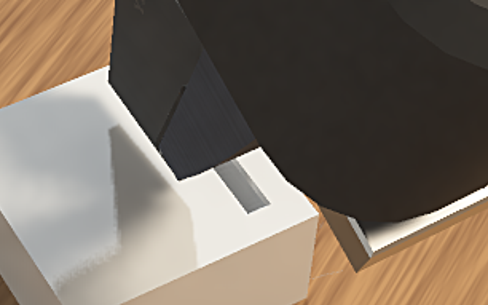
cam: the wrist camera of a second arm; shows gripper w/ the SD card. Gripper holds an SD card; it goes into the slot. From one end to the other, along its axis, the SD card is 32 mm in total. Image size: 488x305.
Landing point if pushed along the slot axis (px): [148, 144]
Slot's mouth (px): [218, 156]
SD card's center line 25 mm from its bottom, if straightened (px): [146, 14]

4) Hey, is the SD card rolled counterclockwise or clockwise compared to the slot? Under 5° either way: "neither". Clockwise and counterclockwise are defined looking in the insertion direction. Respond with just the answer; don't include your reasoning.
neither

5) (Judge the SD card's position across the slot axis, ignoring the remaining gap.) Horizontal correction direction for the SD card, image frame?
right

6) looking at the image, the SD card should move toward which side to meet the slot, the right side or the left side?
the right side
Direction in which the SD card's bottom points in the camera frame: [-0.13, 0.48, 0.87]
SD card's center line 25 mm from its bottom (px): [162, 16]

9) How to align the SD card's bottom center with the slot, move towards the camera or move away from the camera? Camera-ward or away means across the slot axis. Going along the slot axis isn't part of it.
Towards

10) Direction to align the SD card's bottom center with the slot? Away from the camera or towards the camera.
Towards
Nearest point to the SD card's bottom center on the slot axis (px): [218, 142]

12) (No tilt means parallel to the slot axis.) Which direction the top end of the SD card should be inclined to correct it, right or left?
It should be inclined to the left.

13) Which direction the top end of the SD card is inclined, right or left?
It is inclined to the right.
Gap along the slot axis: 3 mm
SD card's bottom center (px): [148, 129]
